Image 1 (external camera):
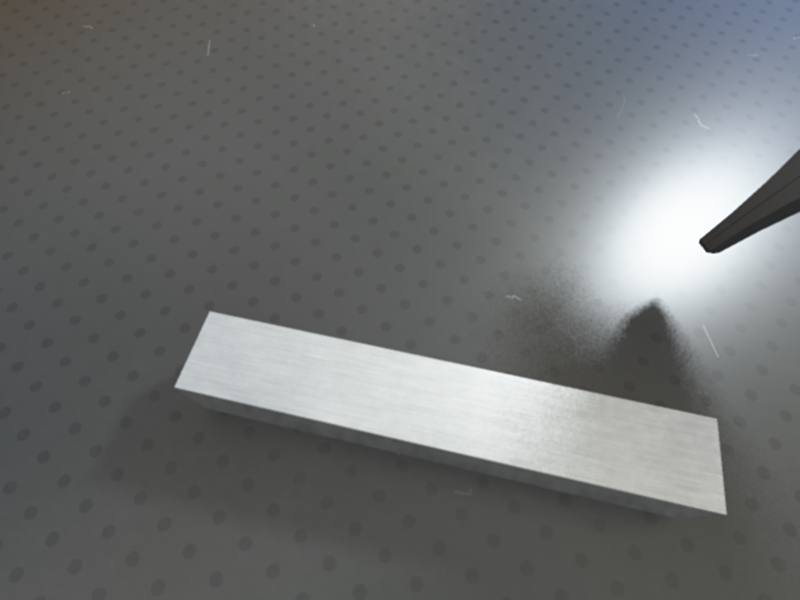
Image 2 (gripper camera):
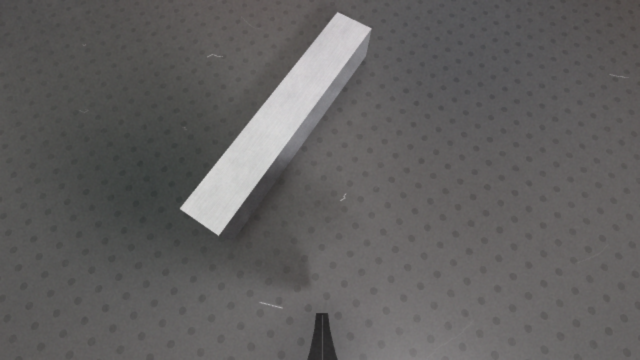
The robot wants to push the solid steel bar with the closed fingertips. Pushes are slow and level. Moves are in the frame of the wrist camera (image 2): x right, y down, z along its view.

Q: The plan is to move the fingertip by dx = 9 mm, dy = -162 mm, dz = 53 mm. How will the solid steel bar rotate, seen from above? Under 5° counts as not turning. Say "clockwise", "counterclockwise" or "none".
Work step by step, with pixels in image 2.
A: The push goes from (322, 319) to (334, 47).
In image 2, it goes mostly up.
The center of mass is at (288, 119). Projected to the push's height, it's at (286, 113).
The push's line passes right of the center of mass.
Pushing up, right of the center of mass, turns it counterclockwise.
Answer: counterclockwise

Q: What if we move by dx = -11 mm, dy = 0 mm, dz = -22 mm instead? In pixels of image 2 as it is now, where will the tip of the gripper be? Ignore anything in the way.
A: (295, 344)

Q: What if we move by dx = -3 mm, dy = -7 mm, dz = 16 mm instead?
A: (315, 294)
